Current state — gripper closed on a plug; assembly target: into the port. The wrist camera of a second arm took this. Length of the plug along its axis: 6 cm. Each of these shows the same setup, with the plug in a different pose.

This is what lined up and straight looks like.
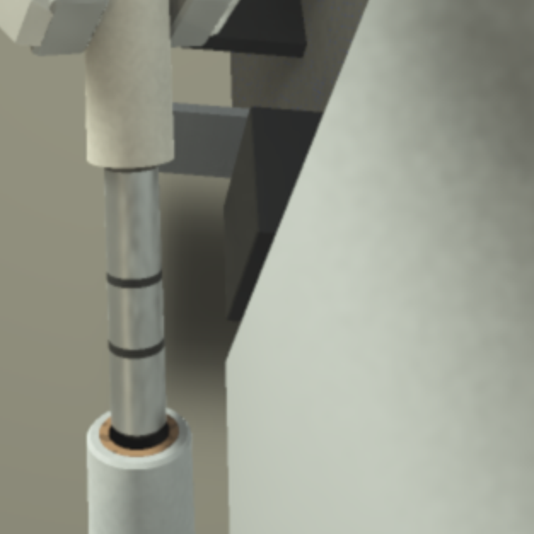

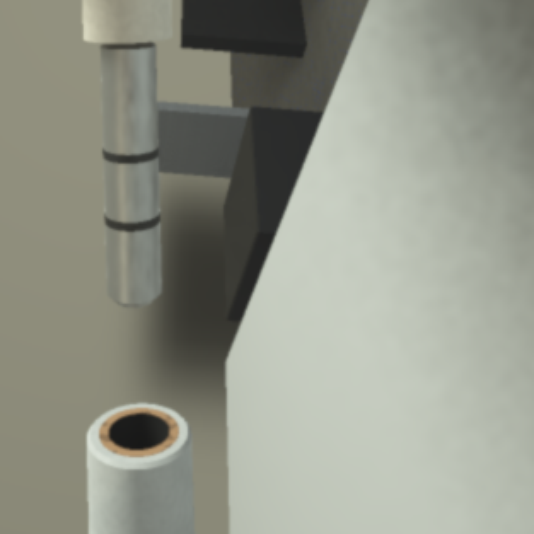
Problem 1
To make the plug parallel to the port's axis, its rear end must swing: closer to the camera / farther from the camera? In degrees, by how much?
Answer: 5 degrees farther
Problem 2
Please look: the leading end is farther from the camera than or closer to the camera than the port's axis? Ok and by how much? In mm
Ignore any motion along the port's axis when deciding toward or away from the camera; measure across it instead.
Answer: 0 mm
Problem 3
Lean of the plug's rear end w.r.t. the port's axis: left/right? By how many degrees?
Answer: 0 degrees
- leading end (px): [134, 298]

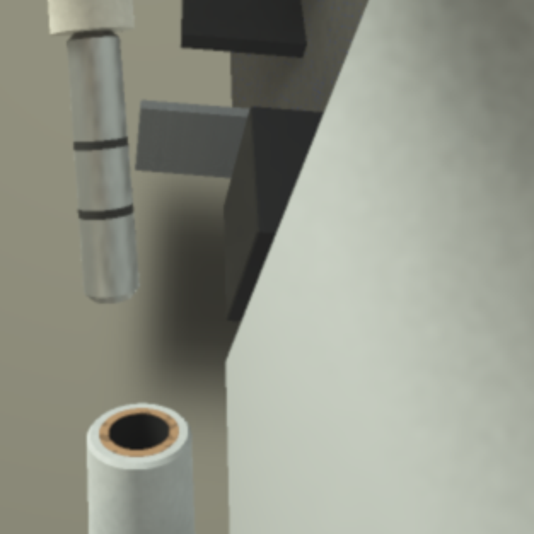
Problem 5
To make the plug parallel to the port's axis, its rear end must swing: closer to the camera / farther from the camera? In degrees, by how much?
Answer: 6 degrees closer
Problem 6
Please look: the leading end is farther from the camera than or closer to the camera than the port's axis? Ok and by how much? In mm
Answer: 1 mm closer
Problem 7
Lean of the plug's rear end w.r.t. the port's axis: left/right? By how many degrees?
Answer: 3 degrees left
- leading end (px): [112, 297]

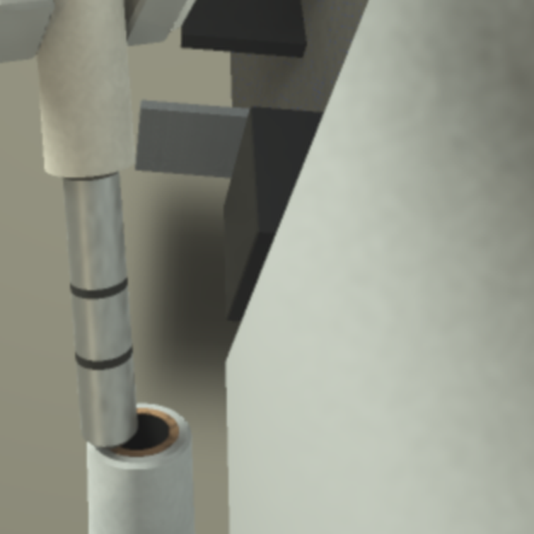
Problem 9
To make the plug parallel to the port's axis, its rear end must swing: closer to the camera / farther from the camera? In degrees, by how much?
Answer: 3 degrees farther
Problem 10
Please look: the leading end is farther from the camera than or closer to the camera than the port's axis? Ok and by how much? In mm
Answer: 2 mm closer
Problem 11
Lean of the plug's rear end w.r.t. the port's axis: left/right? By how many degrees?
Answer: 3 degrees left
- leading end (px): [110, 435]

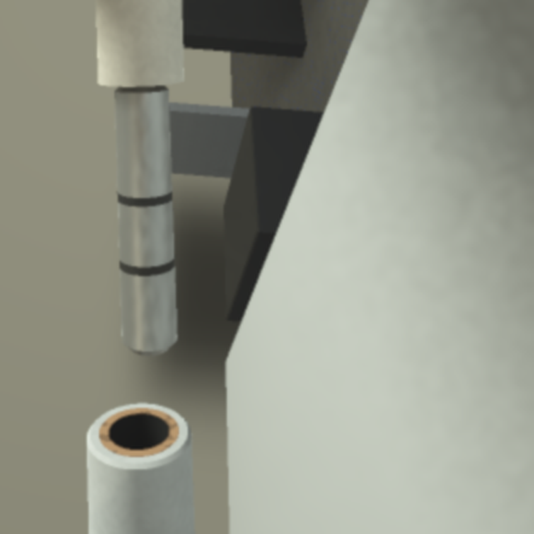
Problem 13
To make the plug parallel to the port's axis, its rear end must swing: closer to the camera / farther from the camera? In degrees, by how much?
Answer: 0 degrees
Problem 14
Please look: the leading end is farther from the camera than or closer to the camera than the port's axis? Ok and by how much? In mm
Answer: 0 mm
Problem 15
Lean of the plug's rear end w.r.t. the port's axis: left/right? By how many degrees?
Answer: 0 degrees
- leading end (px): [149, 346]

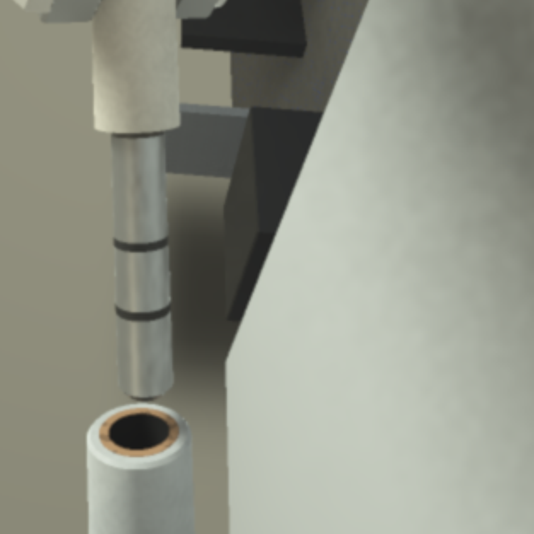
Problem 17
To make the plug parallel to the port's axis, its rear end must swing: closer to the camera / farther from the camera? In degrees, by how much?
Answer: 0 degrees
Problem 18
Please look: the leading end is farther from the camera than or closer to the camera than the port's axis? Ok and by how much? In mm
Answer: 1 mm farther
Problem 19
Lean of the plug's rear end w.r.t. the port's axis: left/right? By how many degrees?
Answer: 0 degrees
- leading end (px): [145, 390]

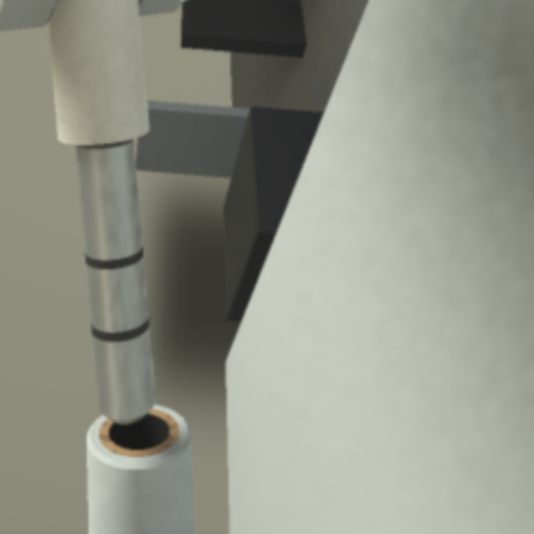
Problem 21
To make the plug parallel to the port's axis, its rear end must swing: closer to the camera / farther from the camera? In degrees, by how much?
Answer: 2 degrees farther
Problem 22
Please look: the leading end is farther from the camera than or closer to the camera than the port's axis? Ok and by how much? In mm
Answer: 3 mm closer
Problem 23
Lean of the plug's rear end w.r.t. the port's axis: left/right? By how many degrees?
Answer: 3 degrees left
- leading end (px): [127, 410]

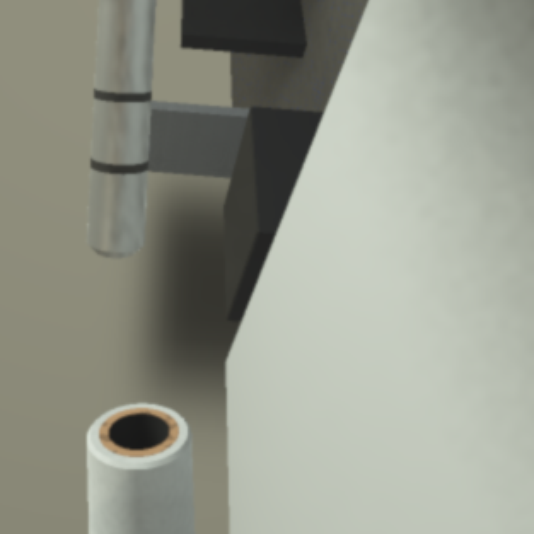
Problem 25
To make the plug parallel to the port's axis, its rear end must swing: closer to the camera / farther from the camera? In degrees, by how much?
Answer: 1 degree farther
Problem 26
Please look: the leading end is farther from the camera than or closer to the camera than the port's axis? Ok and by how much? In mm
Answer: 4 mm closer
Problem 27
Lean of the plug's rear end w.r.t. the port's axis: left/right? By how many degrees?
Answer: 5 degrees right
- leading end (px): [115, 250]
